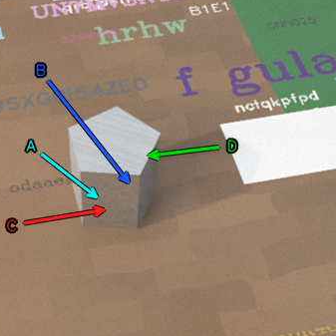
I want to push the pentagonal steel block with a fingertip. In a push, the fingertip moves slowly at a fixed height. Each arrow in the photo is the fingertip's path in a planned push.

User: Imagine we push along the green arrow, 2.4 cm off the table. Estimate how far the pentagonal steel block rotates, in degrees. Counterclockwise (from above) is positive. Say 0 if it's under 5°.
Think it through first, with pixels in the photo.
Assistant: The push goes from (218, 147) to (149, 155).
In the photo, it goes mostly left.
The center of mass is at (112, 171). Projected to the push's height, it's at (113, 161).
The push's line passes through the center of mass.
Pushing left, through the center of mass, slides it with almost no turn.
Answer: 0
